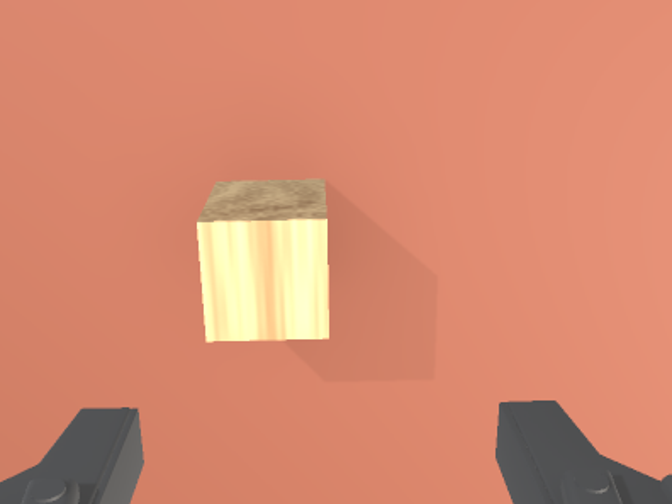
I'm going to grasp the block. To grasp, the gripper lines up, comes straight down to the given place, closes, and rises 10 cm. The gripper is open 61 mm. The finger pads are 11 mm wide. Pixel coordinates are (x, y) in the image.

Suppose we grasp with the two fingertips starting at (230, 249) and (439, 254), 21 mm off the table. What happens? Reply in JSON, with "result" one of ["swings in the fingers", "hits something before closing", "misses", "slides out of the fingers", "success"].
{"result": "hits something before closing"}
